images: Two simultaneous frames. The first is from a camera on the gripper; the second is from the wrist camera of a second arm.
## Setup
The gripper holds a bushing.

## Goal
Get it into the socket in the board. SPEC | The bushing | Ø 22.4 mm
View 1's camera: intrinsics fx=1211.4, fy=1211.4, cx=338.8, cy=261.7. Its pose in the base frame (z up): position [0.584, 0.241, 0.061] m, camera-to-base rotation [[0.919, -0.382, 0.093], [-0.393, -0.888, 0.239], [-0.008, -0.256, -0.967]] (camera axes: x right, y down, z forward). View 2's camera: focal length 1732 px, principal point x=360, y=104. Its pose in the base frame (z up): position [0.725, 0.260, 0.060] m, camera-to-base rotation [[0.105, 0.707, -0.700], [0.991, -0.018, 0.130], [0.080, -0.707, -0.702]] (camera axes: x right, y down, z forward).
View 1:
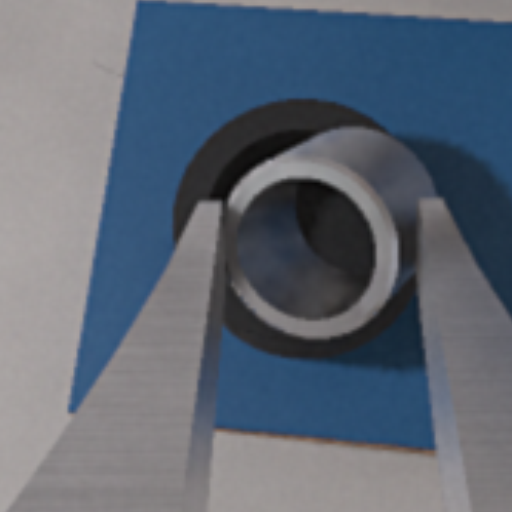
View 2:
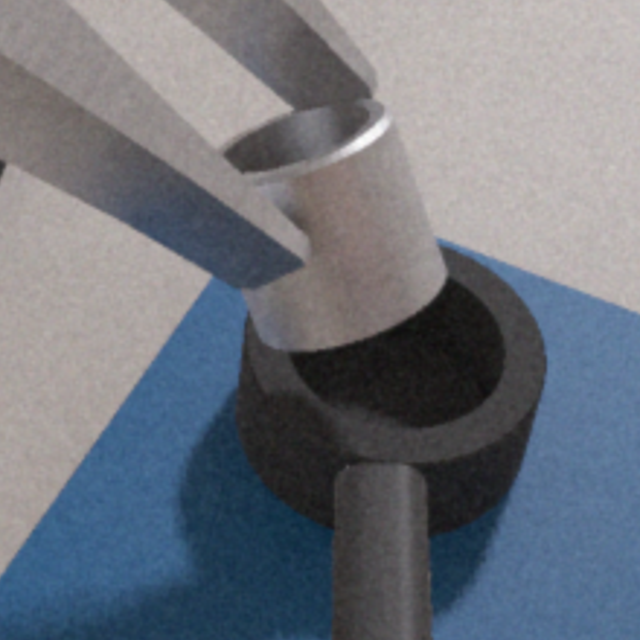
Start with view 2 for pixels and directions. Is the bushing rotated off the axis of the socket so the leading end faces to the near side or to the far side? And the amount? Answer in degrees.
near side, 21 degrees
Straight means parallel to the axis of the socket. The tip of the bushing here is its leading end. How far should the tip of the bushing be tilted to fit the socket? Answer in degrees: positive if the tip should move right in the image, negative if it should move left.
-27°
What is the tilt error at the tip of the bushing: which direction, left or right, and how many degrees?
Right, 27°
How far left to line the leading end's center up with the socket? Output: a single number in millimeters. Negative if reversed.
-6.0
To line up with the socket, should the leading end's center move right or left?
right
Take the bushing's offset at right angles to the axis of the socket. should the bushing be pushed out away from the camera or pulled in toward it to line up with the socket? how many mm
pushed out away from the camera, 9.1 mm
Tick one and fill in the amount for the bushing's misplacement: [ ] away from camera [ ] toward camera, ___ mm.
Toward camera, 9.1 mm
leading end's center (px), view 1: x=356, y=210
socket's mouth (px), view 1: x=297, y=215
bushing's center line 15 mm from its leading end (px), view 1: x=320, y=238
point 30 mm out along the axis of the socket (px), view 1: x=267, y=142
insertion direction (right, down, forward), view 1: [0.09, 0.26, 0.96]
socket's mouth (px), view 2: x=396, y=341
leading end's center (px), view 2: x=351, y=299
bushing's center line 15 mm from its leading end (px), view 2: x=309, y=180
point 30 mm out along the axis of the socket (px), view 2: x=429, y=161
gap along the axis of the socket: 15.6 mm
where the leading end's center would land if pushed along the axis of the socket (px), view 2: x=337, y=389
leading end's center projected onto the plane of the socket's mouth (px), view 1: x=364, y=243
